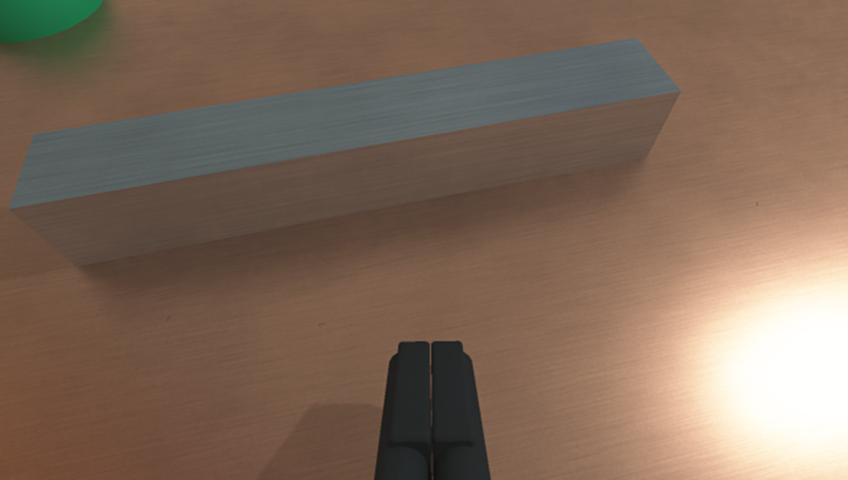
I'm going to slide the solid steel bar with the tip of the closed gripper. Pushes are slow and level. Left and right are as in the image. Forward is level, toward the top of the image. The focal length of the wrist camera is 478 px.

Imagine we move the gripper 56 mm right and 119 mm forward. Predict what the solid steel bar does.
It slides, and turns counterclockwise by about 20° (seen from above).

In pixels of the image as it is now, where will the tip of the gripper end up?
[578, 66]

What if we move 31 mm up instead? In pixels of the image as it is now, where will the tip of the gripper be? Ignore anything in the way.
[430, 329]

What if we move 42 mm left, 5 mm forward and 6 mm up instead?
[249, 353]
